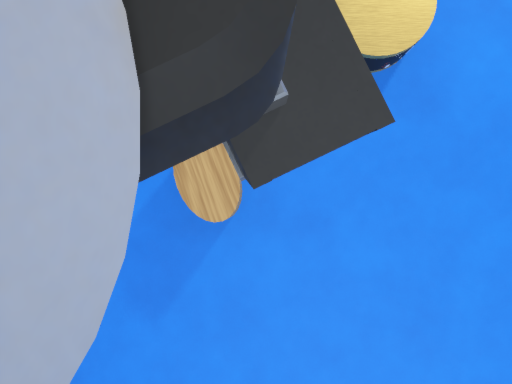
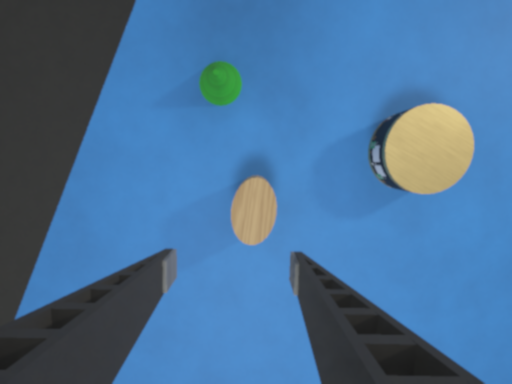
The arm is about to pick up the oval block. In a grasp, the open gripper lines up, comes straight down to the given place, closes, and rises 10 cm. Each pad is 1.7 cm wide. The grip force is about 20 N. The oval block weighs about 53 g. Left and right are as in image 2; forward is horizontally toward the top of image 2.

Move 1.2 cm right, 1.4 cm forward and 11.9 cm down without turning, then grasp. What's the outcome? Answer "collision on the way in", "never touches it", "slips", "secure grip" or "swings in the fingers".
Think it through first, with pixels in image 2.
Open fingertips: (222, 203) and (284, 205)
Their height above the table: 1.2 cm
Way in: clear.
The fingers overlap it by 2.7 cm from their tips.
Width at the pads: 4.2 cm
Once gripped, the pads press on it head-on.
Weight: about 53 g
Center of mass: (253, 208), 0.3 cm horizontally from the middle of where it's gripped
The pads can hold that.
Answer: secure grip

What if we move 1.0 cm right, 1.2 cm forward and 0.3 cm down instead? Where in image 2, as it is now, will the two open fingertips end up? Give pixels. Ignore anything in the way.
(195, 241) and (306, 244)

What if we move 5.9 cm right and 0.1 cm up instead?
(278, 263) and (390, 265)

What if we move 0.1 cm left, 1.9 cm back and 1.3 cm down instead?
(183, 282) and (284, 284)

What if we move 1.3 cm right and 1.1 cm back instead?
(199, 281) and (311, 283)
